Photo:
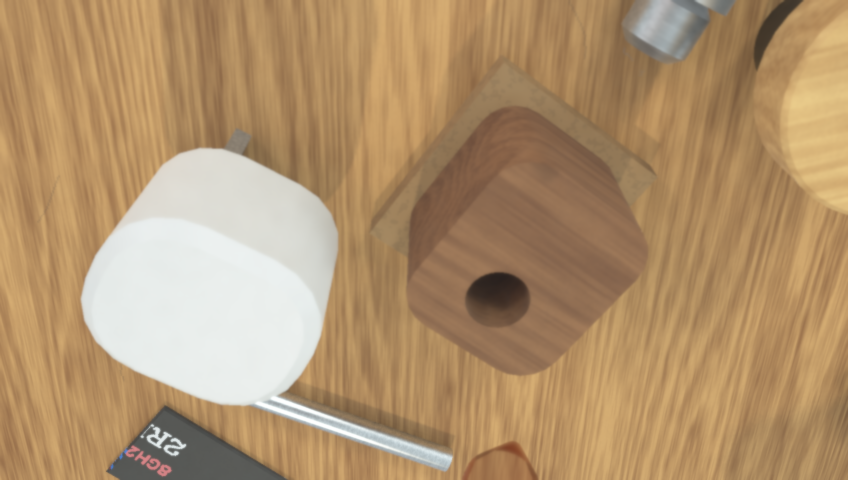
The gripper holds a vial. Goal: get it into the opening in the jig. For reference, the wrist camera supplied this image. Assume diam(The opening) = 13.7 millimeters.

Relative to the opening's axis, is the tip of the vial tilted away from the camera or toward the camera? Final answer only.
Away
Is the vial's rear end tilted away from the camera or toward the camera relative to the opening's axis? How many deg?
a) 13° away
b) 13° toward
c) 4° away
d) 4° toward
b
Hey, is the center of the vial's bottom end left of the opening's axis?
Yes
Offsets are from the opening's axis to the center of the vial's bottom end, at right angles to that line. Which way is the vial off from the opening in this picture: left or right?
left
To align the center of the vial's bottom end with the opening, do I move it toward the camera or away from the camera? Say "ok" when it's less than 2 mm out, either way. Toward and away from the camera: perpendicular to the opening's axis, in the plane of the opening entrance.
Toward
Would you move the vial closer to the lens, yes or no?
Yes
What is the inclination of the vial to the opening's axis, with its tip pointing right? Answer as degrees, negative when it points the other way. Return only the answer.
+14
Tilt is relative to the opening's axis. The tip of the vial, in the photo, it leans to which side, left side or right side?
right
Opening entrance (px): [497, 300]
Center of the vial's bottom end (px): [513, 449]
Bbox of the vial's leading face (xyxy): [504, 441, 522, 457]
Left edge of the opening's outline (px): [465, 304]
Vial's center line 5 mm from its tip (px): [508, 465]
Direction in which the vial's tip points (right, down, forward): [0.27, -0.27, 0.92]
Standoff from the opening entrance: 40 mm
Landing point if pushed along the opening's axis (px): [495, 318]
